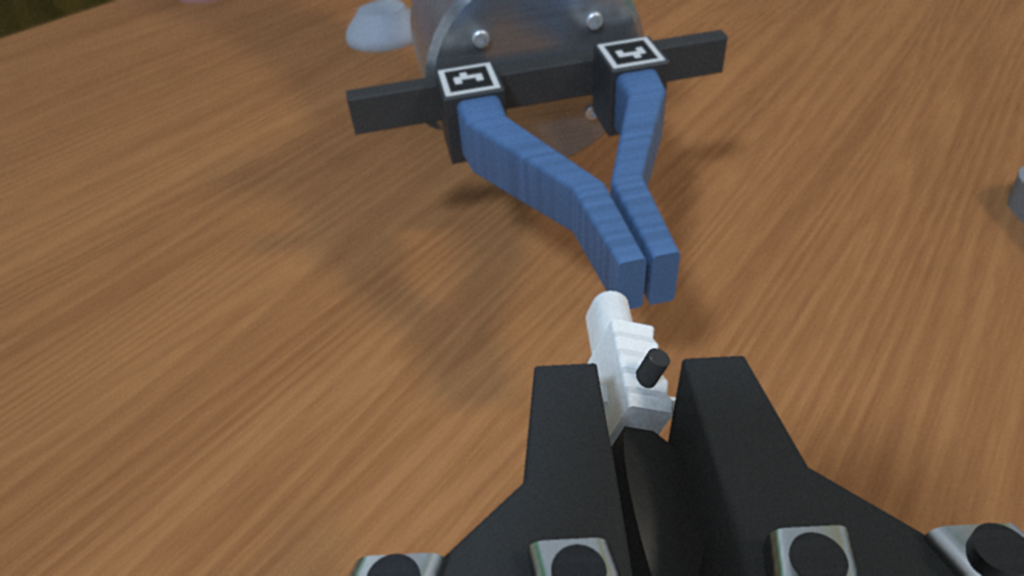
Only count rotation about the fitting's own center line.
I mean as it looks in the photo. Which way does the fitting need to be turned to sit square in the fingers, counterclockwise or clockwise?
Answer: counterclockwise

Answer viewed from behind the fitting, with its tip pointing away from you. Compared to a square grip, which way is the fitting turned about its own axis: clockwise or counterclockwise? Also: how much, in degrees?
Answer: clockwise, 18.9°

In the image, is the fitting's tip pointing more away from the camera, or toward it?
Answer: away

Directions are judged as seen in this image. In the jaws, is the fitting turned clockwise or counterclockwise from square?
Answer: clockwise
